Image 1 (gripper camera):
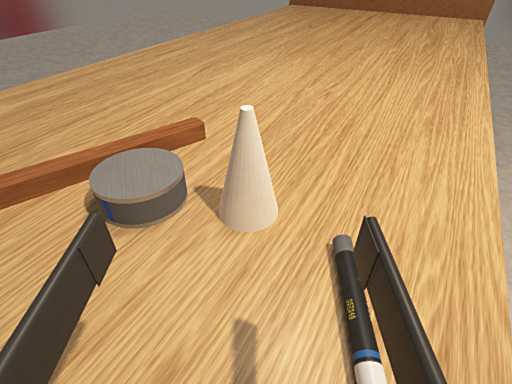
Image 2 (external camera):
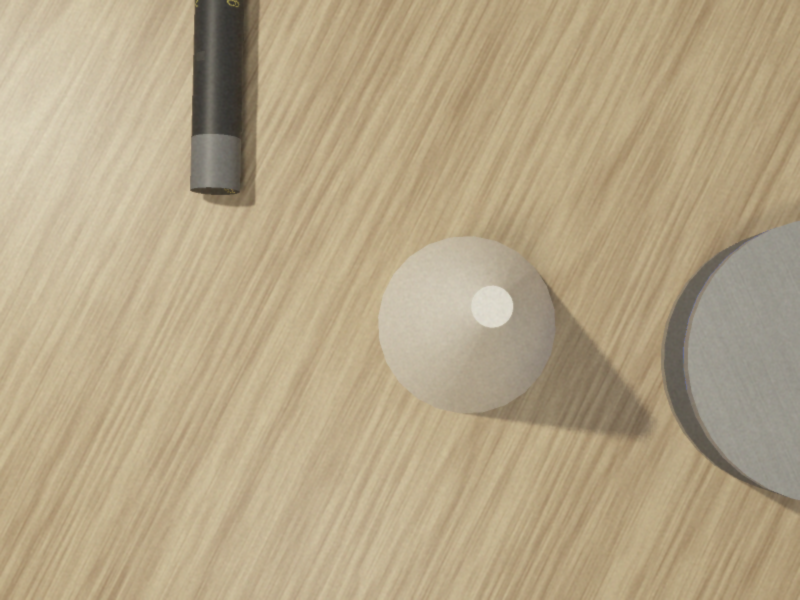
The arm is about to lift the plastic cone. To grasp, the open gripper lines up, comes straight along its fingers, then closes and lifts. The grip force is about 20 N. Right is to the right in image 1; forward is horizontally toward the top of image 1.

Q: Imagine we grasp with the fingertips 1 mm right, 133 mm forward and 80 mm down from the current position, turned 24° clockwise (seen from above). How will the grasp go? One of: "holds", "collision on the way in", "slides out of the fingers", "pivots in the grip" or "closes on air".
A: holds
